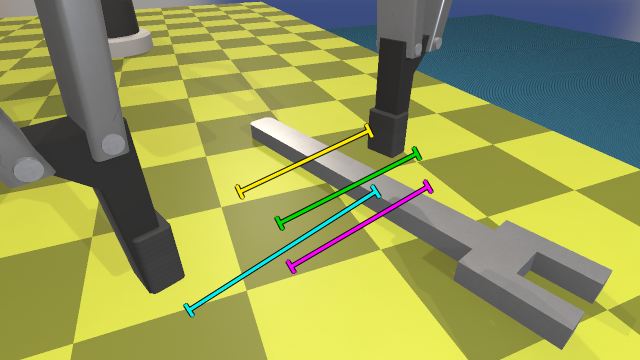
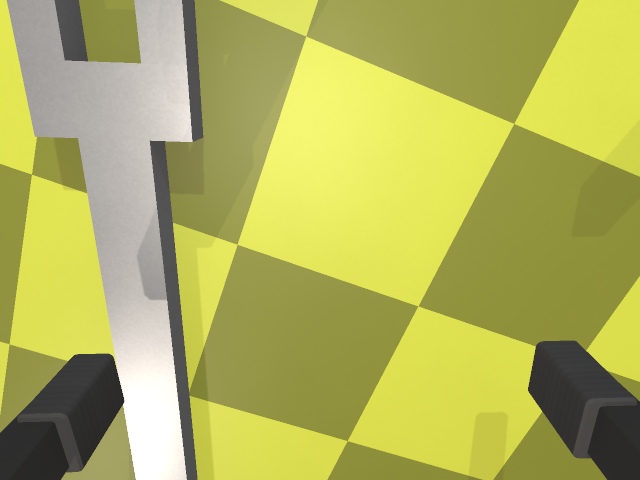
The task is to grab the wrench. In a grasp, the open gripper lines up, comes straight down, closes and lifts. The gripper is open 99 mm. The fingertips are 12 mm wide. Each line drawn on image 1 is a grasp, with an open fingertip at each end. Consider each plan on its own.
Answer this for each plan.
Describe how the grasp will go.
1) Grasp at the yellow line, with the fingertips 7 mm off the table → It's held firmly, and lifts cleanly.
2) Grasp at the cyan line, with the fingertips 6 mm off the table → A finger hits the wrench on the way in.
